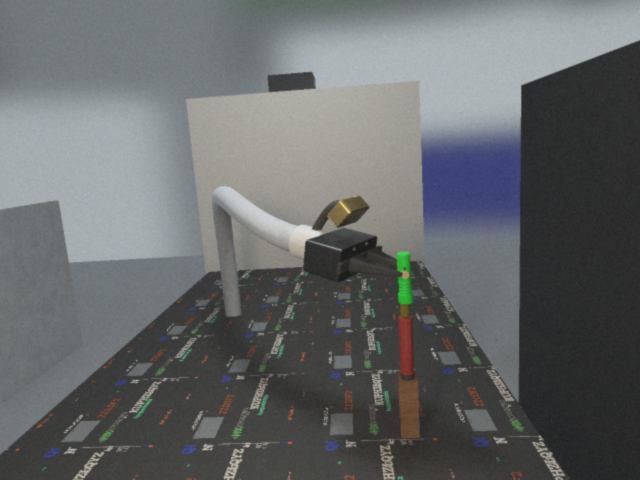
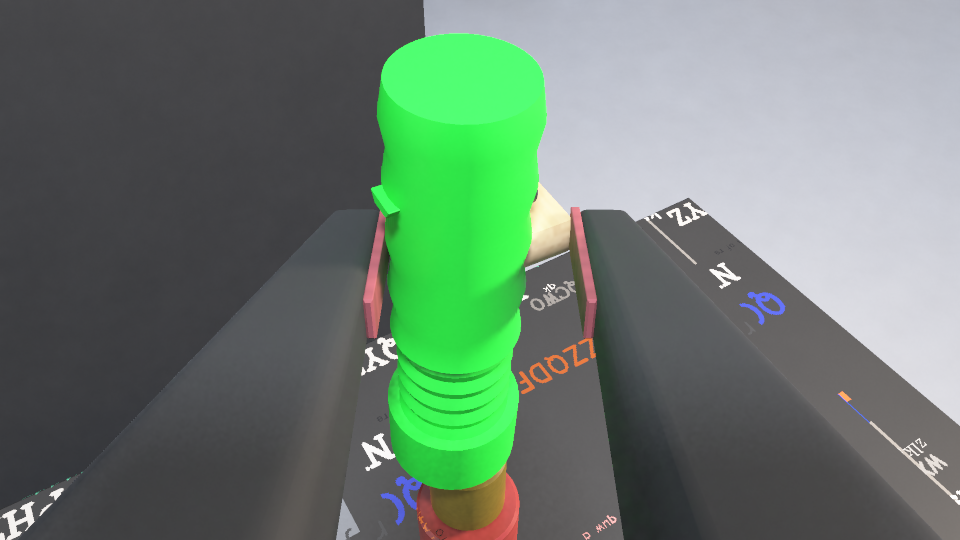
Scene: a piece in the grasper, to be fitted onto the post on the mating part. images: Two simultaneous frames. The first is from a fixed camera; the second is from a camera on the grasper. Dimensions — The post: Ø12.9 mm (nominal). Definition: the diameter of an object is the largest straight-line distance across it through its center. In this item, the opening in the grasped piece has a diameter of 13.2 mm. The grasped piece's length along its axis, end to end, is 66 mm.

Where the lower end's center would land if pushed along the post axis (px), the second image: (452, 442)

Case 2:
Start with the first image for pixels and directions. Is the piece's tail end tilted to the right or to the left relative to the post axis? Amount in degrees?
1 degree left
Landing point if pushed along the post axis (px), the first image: (406, 303)
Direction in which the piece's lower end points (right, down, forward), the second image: [-0.04, 0.69, 0.73]
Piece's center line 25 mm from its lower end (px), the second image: (455, 335)
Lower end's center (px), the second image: (452, 434)

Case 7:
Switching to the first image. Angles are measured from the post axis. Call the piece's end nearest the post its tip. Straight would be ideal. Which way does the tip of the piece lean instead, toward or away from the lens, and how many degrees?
Away from the lens, 2°

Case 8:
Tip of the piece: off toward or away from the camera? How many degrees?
Away, 2°
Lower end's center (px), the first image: (406, 301)
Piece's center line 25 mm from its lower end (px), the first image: (405, 283)
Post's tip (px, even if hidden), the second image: (466, 447)
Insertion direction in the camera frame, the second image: [0.00, 0.69, 0.73]
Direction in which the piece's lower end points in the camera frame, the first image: [0.09, 0.97, 0.20]
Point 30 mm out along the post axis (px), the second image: (463, 327)

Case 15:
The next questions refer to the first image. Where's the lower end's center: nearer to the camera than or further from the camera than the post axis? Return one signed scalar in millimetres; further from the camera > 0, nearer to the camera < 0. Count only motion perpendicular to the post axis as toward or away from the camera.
2

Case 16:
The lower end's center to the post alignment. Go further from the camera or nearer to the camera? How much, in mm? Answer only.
2 mm nearer
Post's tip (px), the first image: (404, 303)
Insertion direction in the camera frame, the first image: [0.07, 0.98, 0.17]
